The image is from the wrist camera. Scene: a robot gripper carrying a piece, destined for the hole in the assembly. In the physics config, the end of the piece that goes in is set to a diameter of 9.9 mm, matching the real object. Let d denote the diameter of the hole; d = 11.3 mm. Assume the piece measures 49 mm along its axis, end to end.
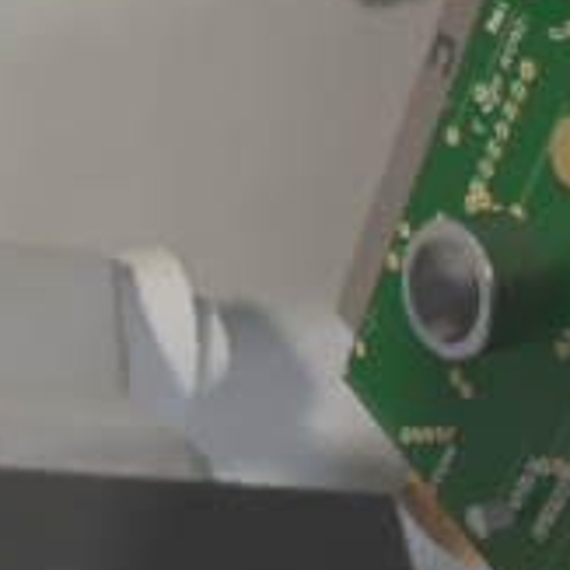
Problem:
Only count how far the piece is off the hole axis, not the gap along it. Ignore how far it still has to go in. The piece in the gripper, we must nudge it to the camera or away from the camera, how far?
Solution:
To the camera, 4.9 mm.

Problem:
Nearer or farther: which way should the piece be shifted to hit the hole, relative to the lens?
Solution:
Nearer

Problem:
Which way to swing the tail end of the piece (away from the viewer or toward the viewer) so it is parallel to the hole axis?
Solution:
Away

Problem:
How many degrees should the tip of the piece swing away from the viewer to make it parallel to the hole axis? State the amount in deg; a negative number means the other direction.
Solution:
-4.0

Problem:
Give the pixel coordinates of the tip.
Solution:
(201, 340)

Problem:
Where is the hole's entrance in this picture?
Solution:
(443, 290)

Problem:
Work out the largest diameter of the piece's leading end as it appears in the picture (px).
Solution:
93

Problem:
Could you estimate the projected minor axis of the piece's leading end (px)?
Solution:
49

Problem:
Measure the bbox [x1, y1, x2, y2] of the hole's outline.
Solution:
[409, 236, 480, 344]

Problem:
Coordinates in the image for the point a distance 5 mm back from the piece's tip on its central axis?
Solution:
(159, 352)

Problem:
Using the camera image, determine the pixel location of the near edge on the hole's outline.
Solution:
(478, 283)

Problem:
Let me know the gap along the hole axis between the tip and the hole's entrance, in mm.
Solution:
25.8

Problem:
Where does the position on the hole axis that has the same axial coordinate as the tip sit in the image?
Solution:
(223, 332)

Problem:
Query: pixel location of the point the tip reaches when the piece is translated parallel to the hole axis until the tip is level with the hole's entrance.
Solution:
(415, 299)
